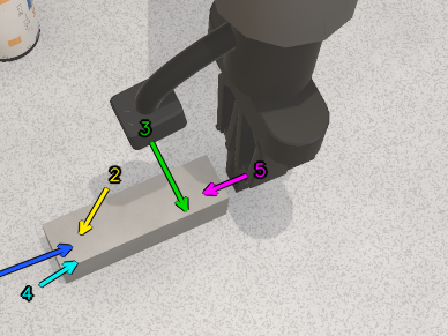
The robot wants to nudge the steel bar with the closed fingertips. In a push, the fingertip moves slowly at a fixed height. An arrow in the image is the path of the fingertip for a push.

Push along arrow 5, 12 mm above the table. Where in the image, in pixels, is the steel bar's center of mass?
(136, 219)

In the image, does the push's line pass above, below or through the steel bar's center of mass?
Through it

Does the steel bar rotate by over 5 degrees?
No.
